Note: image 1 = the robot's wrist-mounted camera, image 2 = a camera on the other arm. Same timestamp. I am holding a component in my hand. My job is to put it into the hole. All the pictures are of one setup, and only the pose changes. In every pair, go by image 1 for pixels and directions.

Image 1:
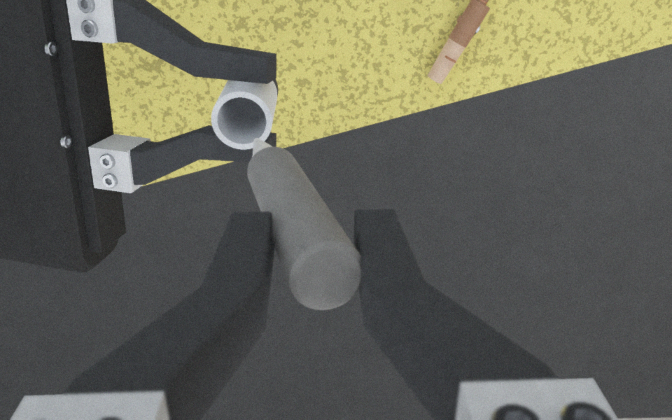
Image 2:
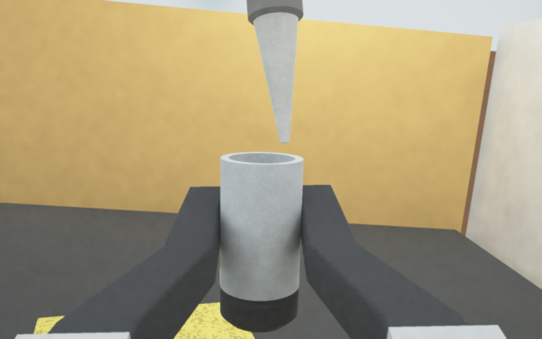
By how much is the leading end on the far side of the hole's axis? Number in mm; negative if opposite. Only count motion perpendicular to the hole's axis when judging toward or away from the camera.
4.0
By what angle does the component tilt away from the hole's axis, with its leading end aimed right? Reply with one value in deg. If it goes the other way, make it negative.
-11

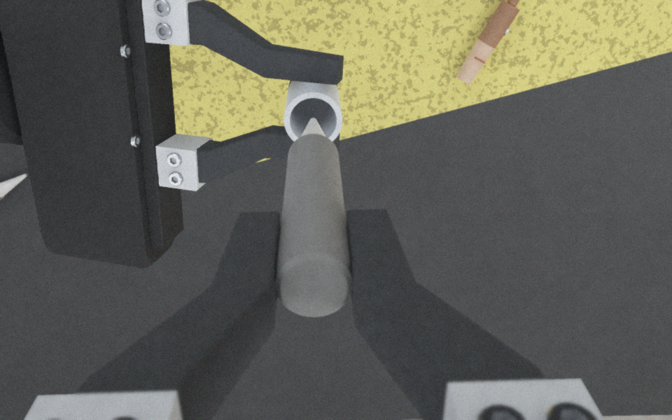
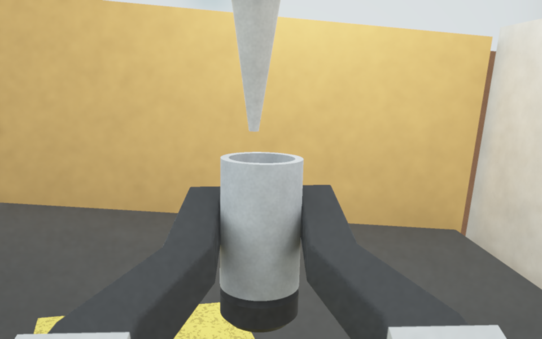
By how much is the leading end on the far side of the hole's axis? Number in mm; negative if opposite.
-2.1
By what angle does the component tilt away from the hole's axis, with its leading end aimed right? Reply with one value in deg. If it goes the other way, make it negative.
0

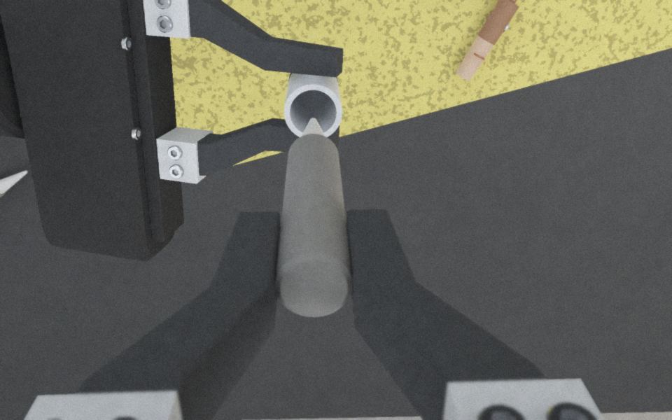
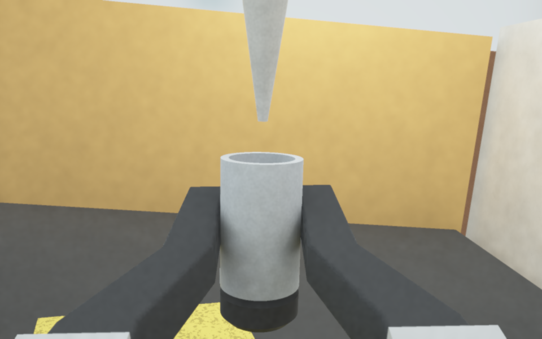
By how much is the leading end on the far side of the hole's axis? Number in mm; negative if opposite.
0.0
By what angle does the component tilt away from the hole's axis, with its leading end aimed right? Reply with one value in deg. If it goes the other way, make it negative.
0

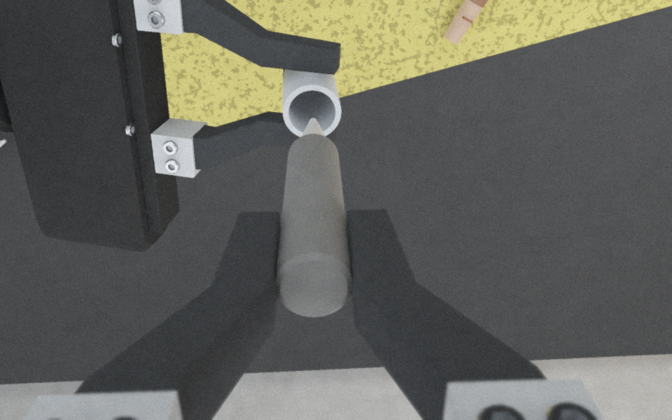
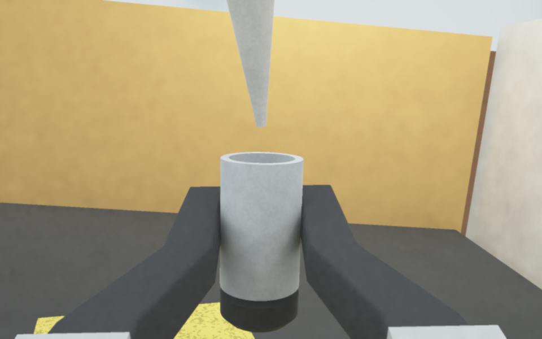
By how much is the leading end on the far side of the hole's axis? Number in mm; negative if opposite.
-0.3
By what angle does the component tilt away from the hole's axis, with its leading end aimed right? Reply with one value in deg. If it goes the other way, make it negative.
2

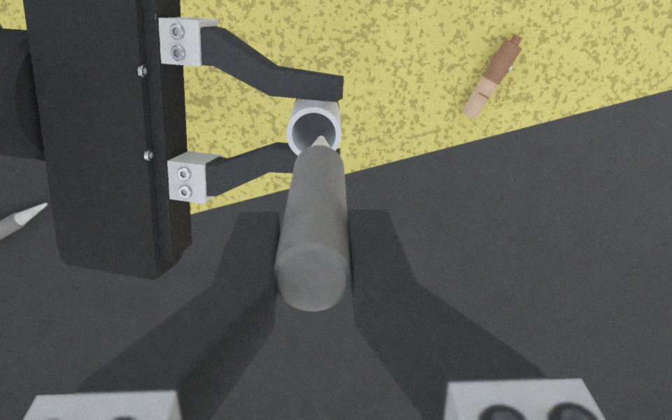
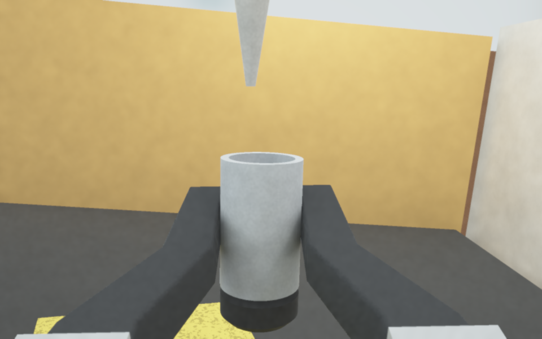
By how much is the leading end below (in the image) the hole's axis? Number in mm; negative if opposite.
-3.0
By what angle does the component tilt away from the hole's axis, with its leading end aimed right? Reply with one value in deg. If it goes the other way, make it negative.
0

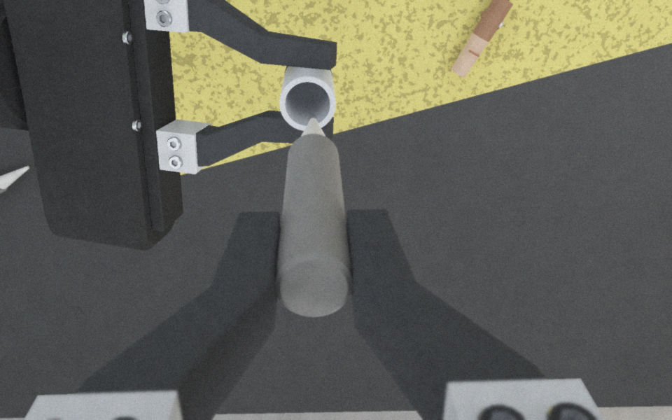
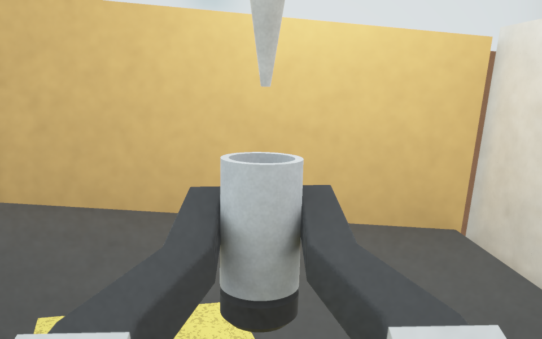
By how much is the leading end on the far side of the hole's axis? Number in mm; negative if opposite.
0.6
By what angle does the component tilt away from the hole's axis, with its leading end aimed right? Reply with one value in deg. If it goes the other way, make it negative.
0
